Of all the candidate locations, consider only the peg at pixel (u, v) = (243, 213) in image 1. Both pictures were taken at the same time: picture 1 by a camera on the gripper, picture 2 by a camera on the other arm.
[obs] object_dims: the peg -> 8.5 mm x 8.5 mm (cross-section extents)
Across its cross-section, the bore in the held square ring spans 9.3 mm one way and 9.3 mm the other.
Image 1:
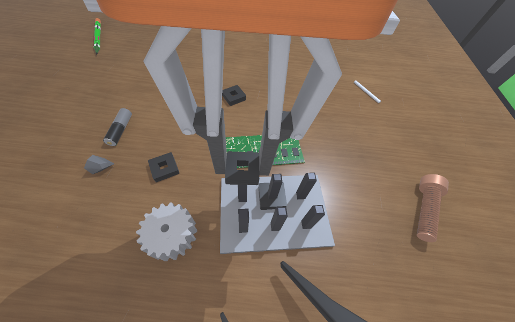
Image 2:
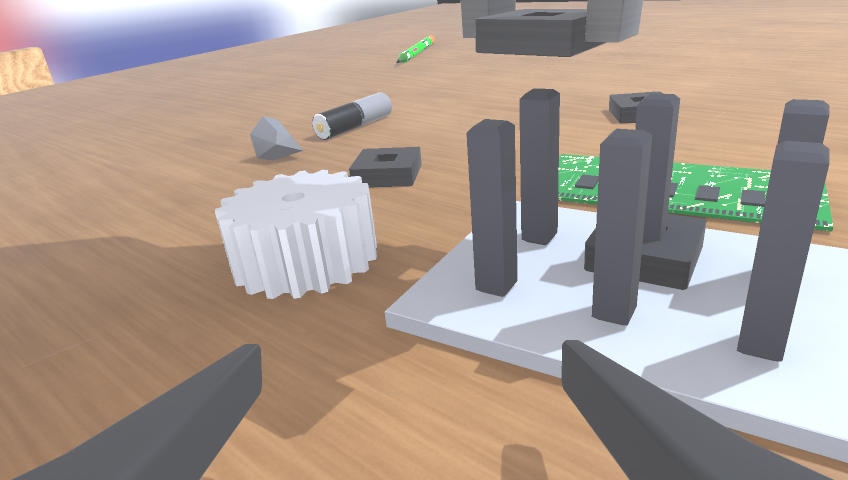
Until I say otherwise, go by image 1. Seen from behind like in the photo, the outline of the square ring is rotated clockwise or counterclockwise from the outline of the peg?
clockwise

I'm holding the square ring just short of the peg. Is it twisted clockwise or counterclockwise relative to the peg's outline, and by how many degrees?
Clockwise, 4 degrees.

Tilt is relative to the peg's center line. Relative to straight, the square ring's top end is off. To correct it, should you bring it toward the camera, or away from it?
toward

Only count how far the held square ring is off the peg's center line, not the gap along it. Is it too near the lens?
No

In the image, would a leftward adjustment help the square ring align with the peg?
No

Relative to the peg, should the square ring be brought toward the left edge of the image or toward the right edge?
It should be brought toward the right edge.
